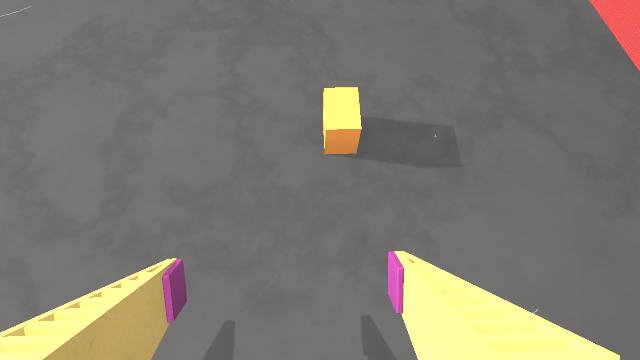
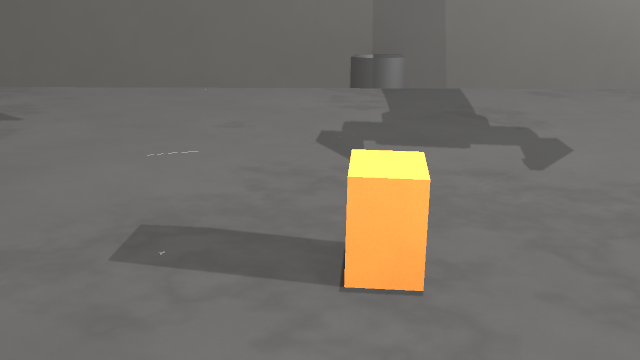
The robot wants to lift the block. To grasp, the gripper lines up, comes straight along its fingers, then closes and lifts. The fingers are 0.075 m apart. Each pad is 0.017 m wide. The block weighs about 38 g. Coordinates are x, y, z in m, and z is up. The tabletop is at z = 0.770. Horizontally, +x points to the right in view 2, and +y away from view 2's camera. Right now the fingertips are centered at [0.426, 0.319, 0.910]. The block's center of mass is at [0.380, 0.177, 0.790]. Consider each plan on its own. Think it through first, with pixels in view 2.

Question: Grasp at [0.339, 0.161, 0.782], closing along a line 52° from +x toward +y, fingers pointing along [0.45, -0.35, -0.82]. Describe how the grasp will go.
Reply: Open fingertips: [186, 285] and [333, 224]
Their height above the table: 0.012 m
Way in: a finger hits the block at [350, 202].
Answer: A finger hits the block on the way in.

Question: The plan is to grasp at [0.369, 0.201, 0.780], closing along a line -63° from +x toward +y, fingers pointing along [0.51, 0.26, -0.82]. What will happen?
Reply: Open fingertips: [309, 195] and [402, 253]
Their height above the table: 0.010 m
Way in: a finger hits the block at [363, 177].
Answer: A finger hits the block on the way in.

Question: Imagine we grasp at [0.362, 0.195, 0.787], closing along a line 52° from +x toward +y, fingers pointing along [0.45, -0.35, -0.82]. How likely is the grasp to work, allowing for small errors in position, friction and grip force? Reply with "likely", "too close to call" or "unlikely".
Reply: Open fingertips: [268, 233] and [386, 187]
Their height above the table: 0.017 m
Way in: clear.
The fingers overlap it by 0.005 m from their tips.
They meet a corner or a slope.
That's too steep for friction to hold.
Answer: unlikely

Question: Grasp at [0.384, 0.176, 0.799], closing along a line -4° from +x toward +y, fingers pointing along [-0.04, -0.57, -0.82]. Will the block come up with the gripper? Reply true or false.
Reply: Open fingertips: [292, 188] and [502, 196]
Their height above the table: 0.029 m
Way in: clear.
The fingers overlap it by 0.019 m from their tips.
Width at the pads: 0.027 m
Once gripped, the pads press on it head-on.
Weight: about 38 g
Center of mass: [385, 216]
The pads can hold that.
Answer: true

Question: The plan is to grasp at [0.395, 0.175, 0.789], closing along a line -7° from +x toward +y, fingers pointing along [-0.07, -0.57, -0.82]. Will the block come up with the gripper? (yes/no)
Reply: Open fingertips: [323, 215] and [533, 228]
Their height above the table: 0.019 m
Way in: clear.
The fingers overlap it by 0.029 m from their tips.
Width at the pads: 0.026 m
Once gripped, the pads press on it head-on.
Weight: about 38 g
Center of mass: [385, 216]
The pads can hold that.
Answer: yes
